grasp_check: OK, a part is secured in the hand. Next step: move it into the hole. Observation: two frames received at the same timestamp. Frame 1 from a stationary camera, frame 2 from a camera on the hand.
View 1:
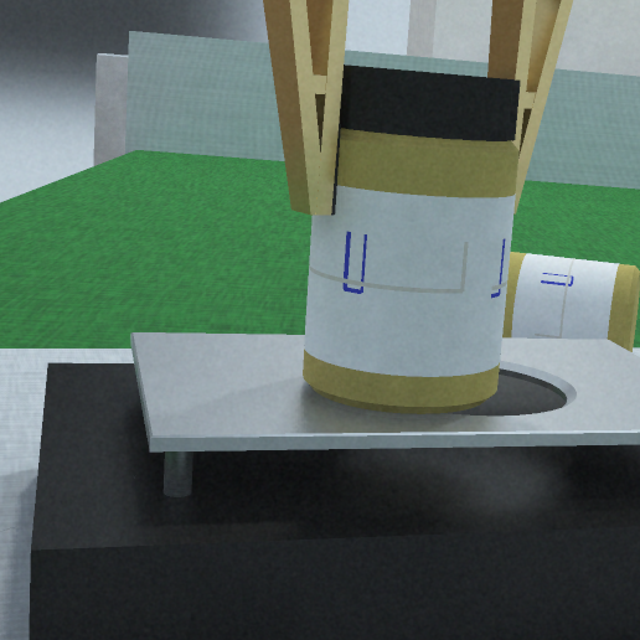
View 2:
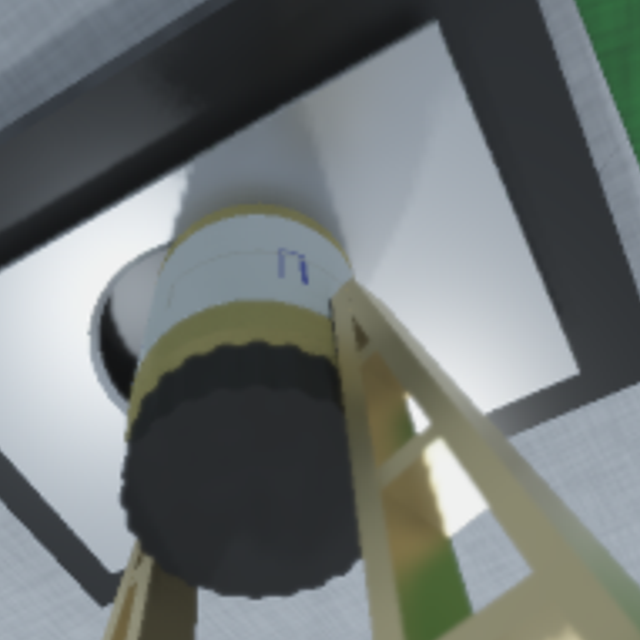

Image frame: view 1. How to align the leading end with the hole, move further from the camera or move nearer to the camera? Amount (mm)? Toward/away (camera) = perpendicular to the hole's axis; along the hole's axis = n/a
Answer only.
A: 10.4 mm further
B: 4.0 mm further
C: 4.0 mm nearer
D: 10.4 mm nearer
A

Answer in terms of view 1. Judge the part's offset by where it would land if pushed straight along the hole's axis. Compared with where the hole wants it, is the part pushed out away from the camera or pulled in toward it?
Pulled in

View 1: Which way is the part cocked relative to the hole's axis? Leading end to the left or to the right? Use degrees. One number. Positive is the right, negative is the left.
0.0

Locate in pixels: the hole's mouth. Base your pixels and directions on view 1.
[459, 382]

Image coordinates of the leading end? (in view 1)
[399, 388]

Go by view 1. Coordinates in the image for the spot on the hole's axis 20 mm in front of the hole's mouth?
[467, 292]

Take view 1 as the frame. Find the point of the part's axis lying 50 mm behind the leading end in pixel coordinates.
[418, 151]

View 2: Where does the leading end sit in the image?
[256, 296]

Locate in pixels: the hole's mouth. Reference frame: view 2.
[208, 350]

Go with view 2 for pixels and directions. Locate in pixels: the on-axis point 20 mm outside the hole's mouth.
[203, 400]

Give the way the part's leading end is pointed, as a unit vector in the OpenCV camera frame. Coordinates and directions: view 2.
[0.00, -0.55, 0.83]

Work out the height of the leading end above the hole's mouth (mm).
0.1 mm

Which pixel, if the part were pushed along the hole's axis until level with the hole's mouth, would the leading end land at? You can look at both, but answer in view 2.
[256, 295]

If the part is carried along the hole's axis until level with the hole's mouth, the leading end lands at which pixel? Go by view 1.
[399, 389]
